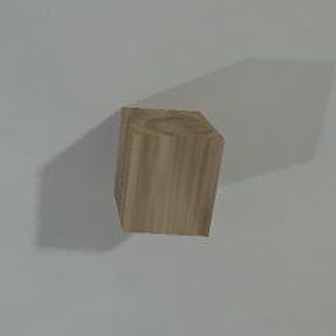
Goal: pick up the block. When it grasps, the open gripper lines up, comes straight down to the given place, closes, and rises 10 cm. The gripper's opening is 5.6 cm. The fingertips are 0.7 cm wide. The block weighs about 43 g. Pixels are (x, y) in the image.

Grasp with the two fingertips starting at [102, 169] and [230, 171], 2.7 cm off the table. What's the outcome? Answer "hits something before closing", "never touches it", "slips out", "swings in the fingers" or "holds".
holds
